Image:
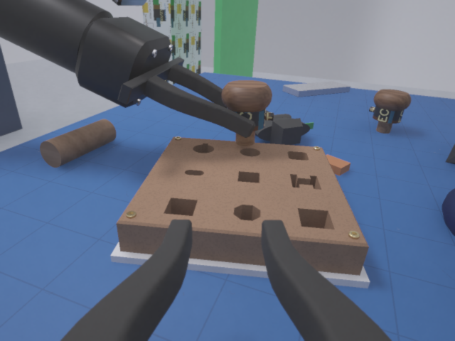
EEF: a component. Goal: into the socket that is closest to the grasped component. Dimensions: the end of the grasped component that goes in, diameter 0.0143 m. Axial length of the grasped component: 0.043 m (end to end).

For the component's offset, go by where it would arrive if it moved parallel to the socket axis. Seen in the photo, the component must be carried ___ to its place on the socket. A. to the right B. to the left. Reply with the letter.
A
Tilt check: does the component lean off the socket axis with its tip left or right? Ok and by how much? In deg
Right, 2.2°
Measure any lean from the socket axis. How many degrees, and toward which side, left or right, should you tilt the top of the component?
2.2 degrees, right
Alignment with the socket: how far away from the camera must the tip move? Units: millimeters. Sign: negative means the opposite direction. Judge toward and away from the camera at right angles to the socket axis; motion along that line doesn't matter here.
-9
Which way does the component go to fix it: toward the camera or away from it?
Toward the camera, 9 mm.
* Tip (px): (245, 142)
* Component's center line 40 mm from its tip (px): (246, 88)
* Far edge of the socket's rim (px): (250, 148)
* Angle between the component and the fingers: 65.6°
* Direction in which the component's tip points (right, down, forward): [0.00, 0.89, 0.45]
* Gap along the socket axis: 3 mm
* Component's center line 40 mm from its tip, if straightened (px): (249, 88)
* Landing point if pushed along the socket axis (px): (244, 146)
